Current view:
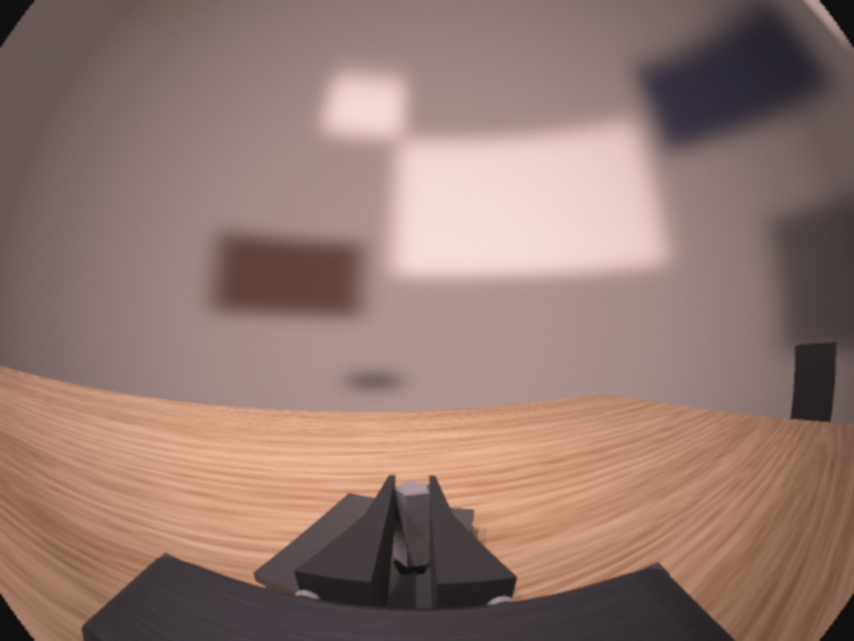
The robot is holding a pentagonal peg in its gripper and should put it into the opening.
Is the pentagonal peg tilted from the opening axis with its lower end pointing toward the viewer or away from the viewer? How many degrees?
toward, 5°
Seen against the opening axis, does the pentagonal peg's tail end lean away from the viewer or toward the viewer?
away
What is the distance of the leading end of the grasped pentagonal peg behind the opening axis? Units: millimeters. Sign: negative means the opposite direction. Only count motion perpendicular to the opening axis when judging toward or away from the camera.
1.2
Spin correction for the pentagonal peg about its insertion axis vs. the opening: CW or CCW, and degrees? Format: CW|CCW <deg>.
CW 14
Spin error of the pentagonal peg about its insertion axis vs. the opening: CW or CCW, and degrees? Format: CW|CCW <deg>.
CCW 14
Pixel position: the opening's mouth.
(411, 564)
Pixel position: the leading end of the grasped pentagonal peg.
(413, 559)
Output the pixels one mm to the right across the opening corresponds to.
2.7
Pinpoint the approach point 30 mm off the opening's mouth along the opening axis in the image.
(411, 498)
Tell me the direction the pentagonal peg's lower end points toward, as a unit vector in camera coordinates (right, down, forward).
[0.00, 0.99, -0.17]
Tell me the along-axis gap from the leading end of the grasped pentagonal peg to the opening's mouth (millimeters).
1.6 mm
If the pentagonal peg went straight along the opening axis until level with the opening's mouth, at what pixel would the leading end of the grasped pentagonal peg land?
(413, 562)
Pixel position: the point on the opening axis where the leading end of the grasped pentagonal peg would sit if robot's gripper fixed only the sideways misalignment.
(411, 561)
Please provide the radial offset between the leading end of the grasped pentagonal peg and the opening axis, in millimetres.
1.4 mm
